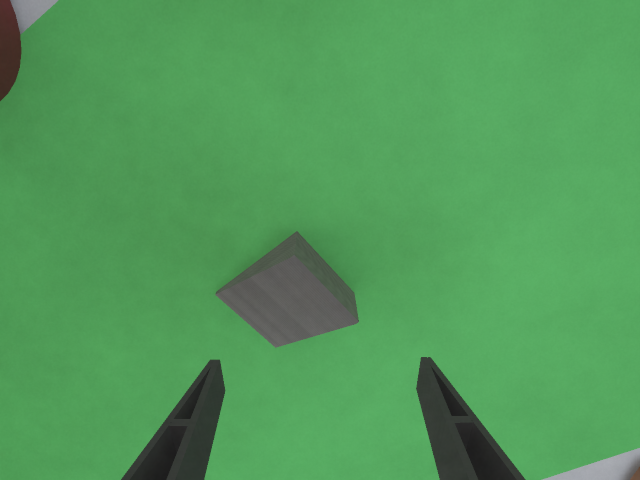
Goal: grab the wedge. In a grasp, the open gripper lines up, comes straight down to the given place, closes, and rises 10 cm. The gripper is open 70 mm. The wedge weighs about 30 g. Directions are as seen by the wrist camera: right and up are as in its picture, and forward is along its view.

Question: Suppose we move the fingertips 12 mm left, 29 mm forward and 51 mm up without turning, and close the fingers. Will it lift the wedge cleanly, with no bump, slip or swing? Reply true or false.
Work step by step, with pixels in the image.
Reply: Open fingertips: (212, 234) and (372, 232)
Their height above the table: 11 mm
Way in: clear.
The fingers overlap it by 12 mm from their tips.
They meet a corner or a slope.
That's too steep for friction to hold.
Answer: false

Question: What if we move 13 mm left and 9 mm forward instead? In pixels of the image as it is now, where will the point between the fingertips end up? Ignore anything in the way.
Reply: (287, 366)

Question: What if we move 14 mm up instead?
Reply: (320, 335)

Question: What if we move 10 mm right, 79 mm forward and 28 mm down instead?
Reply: (337, 373)
